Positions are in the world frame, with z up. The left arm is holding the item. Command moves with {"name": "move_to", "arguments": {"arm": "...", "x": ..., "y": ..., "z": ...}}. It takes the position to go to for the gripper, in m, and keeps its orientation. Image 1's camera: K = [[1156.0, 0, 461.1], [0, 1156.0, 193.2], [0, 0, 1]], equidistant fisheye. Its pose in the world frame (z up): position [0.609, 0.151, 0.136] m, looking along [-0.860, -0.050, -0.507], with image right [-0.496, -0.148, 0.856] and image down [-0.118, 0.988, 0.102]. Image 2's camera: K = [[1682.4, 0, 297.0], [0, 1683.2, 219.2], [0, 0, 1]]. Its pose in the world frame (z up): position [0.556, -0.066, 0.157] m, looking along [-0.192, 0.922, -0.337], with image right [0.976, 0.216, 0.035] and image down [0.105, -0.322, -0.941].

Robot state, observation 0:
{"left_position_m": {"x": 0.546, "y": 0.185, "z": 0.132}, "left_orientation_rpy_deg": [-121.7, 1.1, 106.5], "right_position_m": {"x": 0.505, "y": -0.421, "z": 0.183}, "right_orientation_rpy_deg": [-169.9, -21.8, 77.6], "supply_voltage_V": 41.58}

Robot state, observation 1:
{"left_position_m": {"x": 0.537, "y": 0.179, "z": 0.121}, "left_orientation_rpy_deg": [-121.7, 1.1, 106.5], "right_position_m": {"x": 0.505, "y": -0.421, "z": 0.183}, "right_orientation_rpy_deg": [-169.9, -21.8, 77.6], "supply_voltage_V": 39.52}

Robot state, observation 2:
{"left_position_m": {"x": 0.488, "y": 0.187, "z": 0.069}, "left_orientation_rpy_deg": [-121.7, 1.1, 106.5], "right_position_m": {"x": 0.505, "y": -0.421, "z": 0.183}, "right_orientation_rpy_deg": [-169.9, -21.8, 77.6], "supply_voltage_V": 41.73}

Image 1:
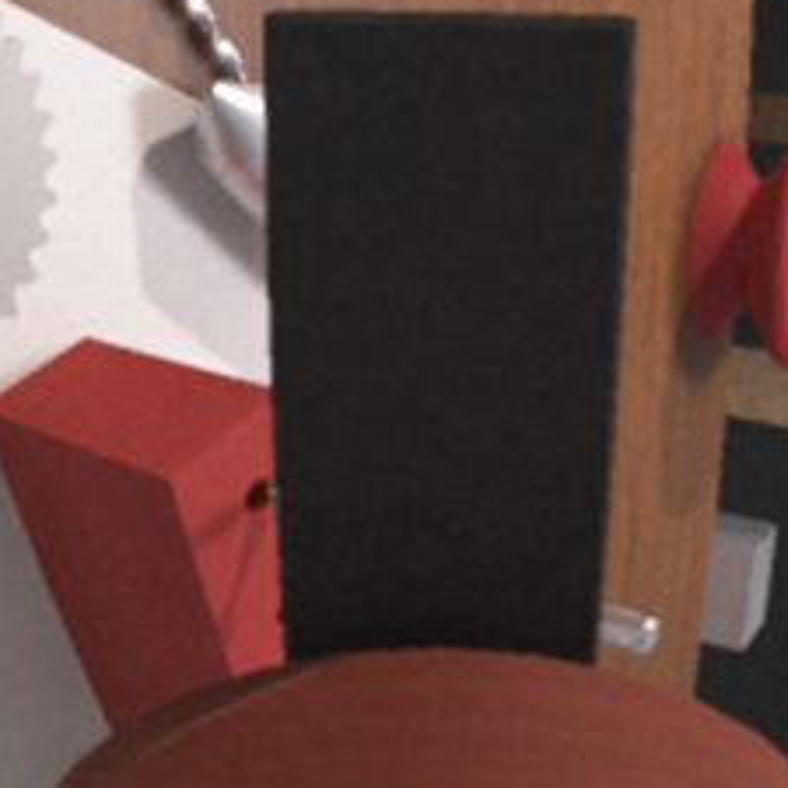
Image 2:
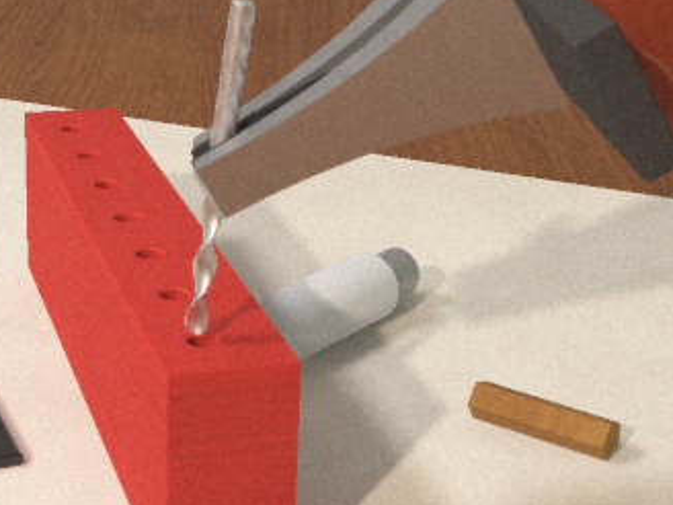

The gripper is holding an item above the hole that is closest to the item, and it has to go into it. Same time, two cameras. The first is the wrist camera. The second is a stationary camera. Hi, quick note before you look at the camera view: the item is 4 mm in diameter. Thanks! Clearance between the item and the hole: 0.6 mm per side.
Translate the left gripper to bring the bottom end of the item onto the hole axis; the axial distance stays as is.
{"name": "move_to", "arguments": {"arm": "left", "x": 0.489, "y": 0.188, "z": 0.069}}

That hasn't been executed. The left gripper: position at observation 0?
{"x": 0.546, "y": 0.185, "z": 0.132}

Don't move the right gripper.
{"name": "move_to", "arguments": {"arm": "right", "x": 0.505, "y": -0.421, "z": 0.183}}
